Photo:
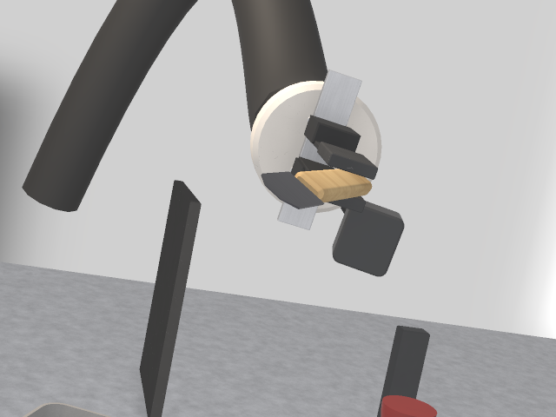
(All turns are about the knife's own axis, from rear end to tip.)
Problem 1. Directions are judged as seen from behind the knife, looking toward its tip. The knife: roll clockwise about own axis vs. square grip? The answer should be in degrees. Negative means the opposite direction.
-19
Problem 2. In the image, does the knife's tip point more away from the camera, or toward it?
toward
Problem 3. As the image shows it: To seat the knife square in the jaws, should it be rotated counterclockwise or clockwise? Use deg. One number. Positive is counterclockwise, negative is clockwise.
19
